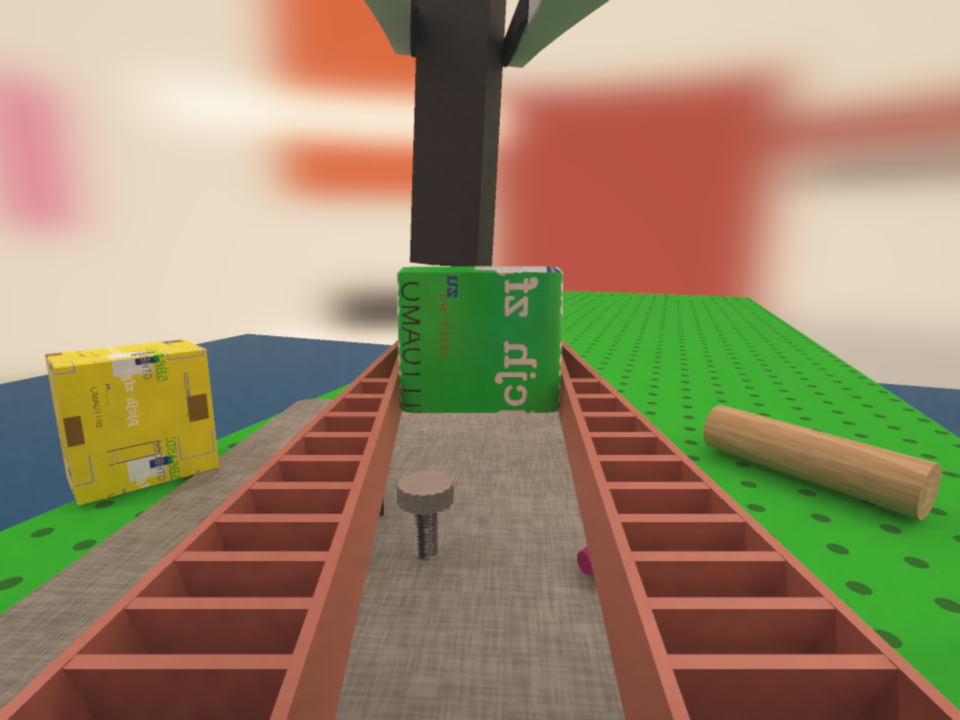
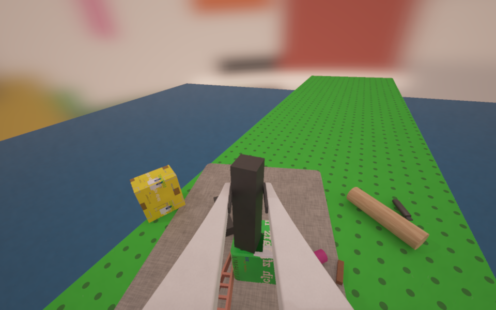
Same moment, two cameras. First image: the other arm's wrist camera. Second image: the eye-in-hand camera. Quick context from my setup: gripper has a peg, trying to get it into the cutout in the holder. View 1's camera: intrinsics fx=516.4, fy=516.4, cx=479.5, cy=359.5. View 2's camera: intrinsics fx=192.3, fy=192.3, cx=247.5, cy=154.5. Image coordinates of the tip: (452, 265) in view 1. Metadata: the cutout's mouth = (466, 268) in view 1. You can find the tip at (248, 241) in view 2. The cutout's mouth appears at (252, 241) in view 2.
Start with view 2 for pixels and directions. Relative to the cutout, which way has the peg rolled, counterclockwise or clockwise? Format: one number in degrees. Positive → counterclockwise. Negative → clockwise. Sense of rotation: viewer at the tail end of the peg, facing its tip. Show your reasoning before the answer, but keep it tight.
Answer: Across its tip, its midline runs from (238, 238) to (257, 244)
Matched to the cutout, that would run from (237, 240) to (258, 242)
So it's rolled about 13° clockwise
Answer: -13
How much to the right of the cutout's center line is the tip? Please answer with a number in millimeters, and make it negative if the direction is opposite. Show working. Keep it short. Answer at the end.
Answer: Tip at (248, 241), cutout at (252, 241)
Gap along the axis ≈ 0.7 mm
Pushed straight in, it lands at (248, 242)
Its miss has a component of 4.4 px left
Scale that way ≈ 1.18 px/mm
Offset = 4.4 / 1.18 = 3.7 mm
Answer: -3.7
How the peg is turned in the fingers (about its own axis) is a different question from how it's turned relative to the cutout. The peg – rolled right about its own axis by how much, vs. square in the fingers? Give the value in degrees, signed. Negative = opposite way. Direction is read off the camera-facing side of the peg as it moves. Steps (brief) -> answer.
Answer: Across its tip, its midline runs from (238, 238) to (257, 244)
Square in the fingers, that would run from (237, 241) to (258, 241)
So it's rolled about 21° left
Answer: -21
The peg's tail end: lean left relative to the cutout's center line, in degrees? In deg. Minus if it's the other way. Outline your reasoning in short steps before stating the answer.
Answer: Tip at (248, 241)
50 mm back along its center line: (248, 195)
If it were straight, that would be at (244, 195)
The difference has a component of 3.4 px right
At about 1.38 px/mm, that's 3.4 / 1.38 = 2.5 mm
Its tail end leans asin(2.5 / 50) = 3° that way, so its tip points left
Answer: -3
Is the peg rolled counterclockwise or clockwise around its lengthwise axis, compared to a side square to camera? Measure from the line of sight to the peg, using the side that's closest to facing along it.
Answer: clockwise
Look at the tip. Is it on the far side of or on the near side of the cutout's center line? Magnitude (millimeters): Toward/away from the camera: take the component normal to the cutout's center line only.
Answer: near side, 0.4 mm
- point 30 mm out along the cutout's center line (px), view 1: (466, 150)
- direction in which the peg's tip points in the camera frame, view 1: [-0.05, 0.99, 0.15]
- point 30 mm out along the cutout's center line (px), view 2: (250, 215)
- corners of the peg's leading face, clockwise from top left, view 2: (242, 230), (261, 236), (254, 254), (234, 246)
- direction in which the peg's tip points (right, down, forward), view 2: [0.00, 0.88, 0.48]
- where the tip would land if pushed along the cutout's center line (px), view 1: (452, 268)
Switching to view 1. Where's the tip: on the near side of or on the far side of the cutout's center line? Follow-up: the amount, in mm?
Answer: near side, 0.9 mm
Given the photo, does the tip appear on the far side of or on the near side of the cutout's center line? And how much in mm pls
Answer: near side, 0.9 mm
